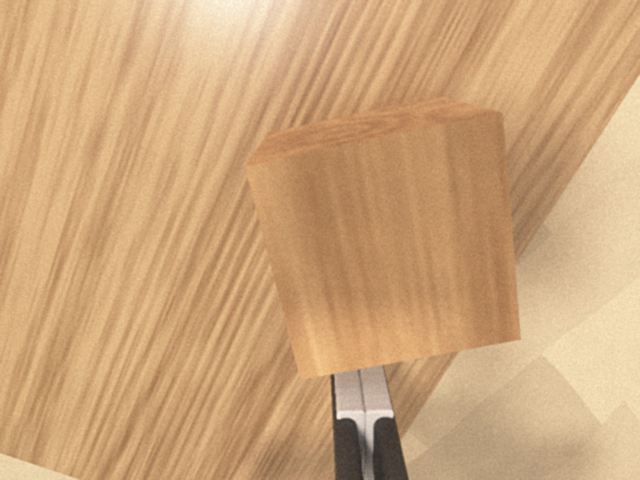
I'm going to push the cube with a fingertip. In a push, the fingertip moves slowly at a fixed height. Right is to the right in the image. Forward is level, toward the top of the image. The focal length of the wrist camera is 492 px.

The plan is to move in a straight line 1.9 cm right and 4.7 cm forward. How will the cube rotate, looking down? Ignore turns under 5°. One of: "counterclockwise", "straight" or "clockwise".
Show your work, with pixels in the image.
The push goes from (354, 363) to (422, 226).
In the image, it goes mostly up.
The center of mass is at (377, 222). Projected to the push's height, it's at (374, 214).
The push's line passes right of the center of mass.
Pushing up, right of the center of mass, turns it counterclockwise.
Answer: counterclockwise

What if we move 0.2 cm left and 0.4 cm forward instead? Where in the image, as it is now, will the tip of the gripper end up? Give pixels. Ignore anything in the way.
(349, 353)

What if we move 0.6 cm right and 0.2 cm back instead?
(372, 367)
